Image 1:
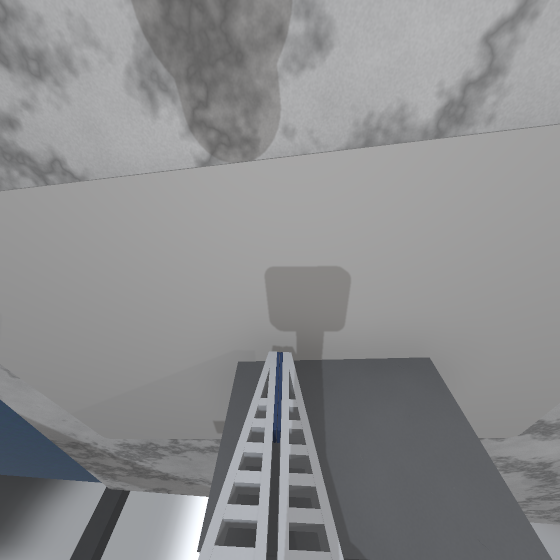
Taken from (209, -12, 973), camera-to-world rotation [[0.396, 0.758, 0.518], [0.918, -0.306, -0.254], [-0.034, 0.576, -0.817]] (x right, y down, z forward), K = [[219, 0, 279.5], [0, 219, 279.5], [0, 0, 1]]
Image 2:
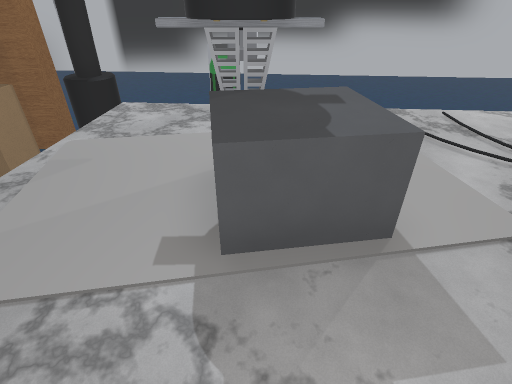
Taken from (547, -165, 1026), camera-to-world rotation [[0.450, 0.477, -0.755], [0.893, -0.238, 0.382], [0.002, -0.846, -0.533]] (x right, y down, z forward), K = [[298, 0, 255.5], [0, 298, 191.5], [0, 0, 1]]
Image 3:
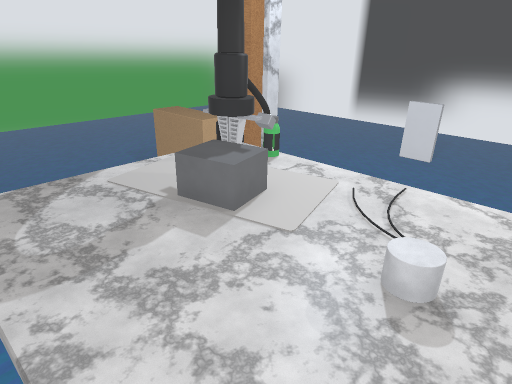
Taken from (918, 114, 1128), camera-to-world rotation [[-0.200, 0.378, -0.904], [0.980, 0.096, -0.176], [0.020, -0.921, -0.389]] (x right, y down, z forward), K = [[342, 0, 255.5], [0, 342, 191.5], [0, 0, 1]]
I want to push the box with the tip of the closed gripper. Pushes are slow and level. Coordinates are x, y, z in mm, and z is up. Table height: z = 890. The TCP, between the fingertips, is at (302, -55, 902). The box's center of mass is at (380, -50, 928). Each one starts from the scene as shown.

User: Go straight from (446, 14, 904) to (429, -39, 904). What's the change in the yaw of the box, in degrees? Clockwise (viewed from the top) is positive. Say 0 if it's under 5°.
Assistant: 24

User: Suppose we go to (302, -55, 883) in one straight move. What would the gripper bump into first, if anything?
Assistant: The table

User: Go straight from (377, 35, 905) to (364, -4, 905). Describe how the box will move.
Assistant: It slides, and turns counterclockwise by about 15° (seen from above).

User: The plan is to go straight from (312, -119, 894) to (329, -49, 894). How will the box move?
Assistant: It slides, and turns clockwise by about 35° (seen from above).
